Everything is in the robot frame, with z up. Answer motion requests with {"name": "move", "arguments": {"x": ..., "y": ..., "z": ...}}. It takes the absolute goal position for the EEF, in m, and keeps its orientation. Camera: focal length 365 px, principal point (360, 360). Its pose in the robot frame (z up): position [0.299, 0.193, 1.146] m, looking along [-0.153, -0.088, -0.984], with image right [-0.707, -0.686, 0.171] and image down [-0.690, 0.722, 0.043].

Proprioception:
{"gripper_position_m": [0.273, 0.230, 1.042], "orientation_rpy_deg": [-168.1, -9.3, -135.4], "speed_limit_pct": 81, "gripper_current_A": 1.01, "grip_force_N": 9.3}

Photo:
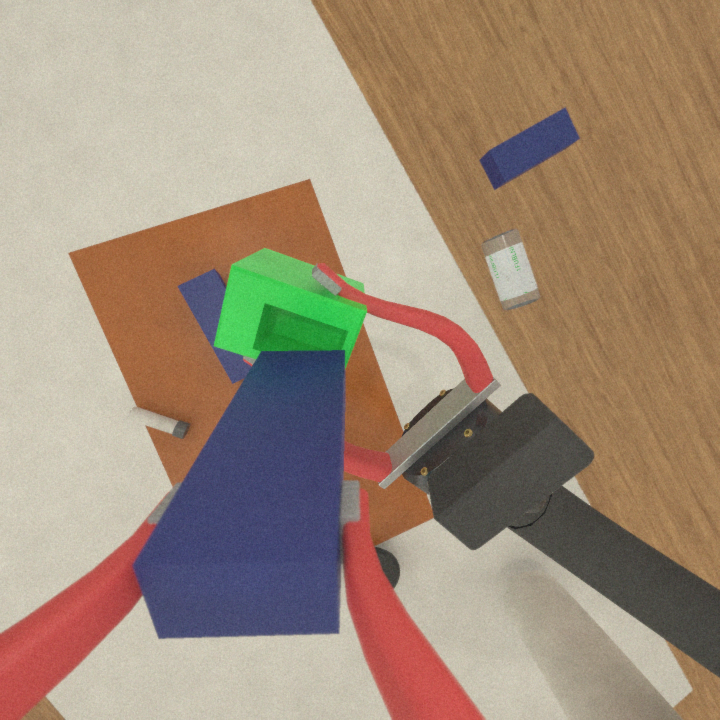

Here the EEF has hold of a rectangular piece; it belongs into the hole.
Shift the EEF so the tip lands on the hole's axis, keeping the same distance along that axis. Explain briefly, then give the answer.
Now at [0.273, 0.230, 1.042]
Move by [0.013, -0.010, 0.006]
x: 0.273 + 0.013 = 0.286
y: 0.230 - 0.010 = 0.220
z: 1.042 + 0.006 = 1.048
Final answer: {"name": "move", "arguments": {"x": 0.286, "y": 0.220, "z": 1.048}}
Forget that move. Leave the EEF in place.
{"name": "move", "arguments": {"x": 0.273, "y": 0.230, "z": 1.042}}
